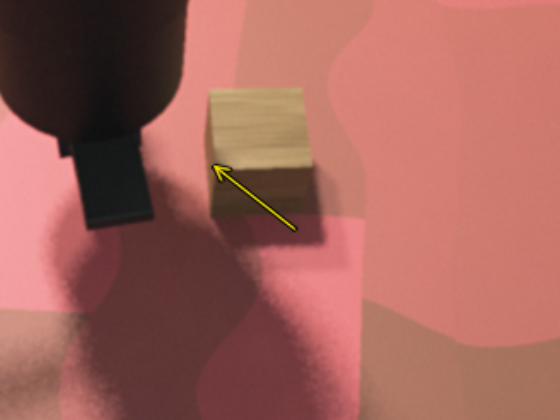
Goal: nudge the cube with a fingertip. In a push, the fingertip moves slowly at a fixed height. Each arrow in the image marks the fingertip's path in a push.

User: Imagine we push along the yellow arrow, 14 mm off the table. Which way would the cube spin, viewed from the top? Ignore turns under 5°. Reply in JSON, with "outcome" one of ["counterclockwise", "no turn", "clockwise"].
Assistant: {"outcome": "clockwise"}

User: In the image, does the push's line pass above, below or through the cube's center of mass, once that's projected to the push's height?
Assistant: Below it

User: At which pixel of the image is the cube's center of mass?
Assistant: (255, 152)

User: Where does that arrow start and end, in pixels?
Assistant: From (294, 229) to (214, 166)
